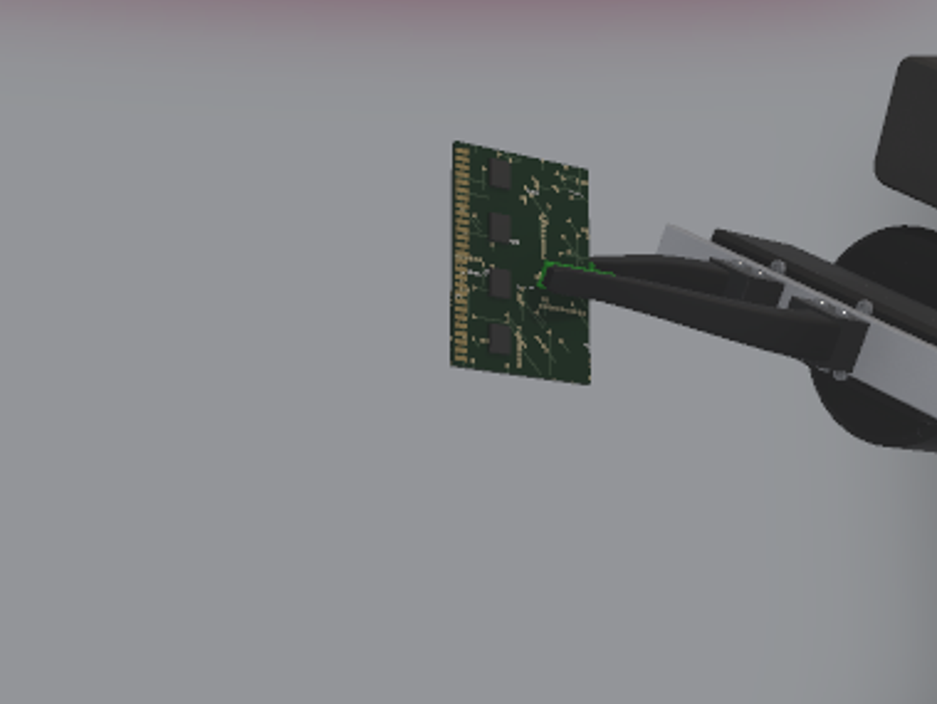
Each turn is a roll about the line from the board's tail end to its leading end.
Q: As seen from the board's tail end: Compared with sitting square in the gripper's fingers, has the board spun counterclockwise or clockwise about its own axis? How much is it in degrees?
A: 30 degrees clockwise
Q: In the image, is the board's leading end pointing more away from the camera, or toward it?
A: toward
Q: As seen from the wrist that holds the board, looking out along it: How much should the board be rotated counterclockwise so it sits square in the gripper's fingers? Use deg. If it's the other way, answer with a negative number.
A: 30
